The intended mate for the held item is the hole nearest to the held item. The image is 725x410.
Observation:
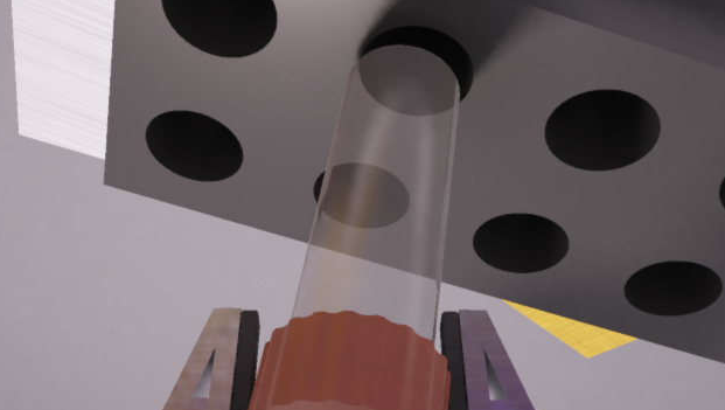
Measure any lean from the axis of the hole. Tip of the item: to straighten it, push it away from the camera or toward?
Toward
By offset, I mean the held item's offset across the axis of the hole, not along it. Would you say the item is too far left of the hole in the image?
Yes
